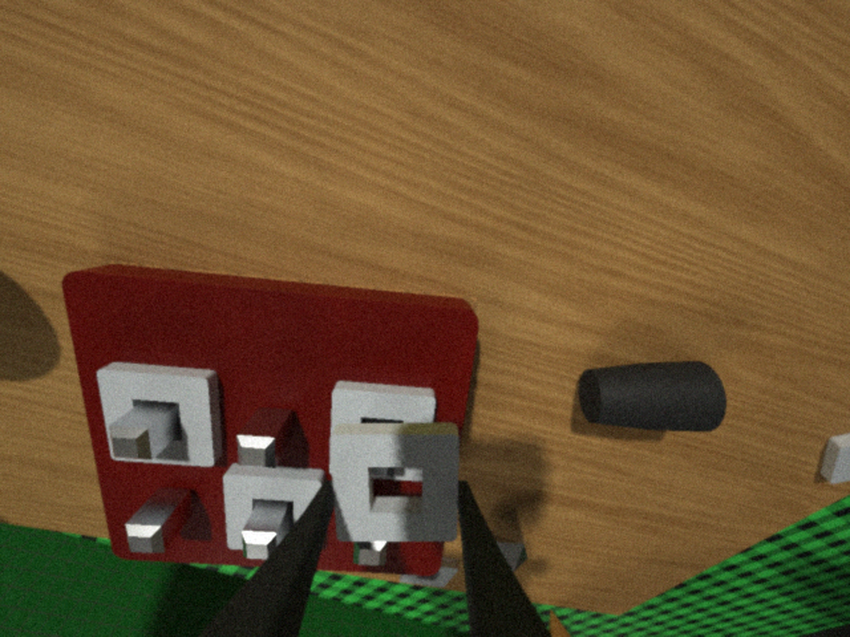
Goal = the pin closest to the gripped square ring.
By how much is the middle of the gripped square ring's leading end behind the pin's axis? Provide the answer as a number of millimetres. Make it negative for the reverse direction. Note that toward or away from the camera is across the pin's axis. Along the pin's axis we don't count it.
-1.7

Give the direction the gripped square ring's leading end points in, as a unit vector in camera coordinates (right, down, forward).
[0.00, -0.25, 0.97]

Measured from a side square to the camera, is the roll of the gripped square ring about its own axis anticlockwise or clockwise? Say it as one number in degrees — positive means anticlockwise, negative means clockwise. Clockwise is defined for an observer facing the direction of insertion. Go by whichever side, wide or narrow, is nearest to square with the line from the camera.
7

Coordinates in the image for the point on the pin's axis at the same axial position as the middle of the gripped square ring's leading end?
(374, 479)

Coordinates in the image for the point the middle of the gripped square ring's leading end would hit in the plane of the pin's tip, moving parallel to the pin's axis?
(398, 462)

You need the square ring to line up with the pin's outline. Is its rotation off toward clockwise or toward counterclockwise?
It's off toward counterclockwise.

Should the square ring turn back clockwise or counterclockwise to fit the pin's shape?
clockwise

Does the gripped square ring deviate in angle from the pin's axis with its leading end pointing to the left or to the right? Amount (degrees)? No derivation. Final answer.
2 degrees right

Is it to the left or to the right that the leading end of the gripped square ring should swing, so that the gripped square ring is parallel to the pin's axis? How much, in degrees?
2 degrees left

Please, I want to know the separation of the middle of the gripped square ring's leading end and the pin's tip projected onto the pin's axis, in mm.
5.2

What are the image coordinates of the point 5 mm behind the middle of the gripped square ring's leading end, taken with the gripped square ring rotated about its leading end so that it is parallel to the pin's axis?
(396, 489)

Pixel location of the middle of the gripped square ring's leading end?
(397, 475)

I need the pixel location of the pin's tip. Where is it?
(376, 465)

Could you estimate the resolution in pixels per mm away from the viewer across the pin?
3.1

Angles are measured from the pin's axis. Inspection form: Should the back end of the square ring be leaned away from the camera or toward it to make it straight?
The back end should be leaned 3° away from the camera.

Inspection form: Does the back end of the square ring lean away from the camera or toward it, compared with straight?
The back end leans 3° toward the camera.

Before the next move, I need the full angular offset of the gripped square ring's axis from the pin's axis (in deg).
4
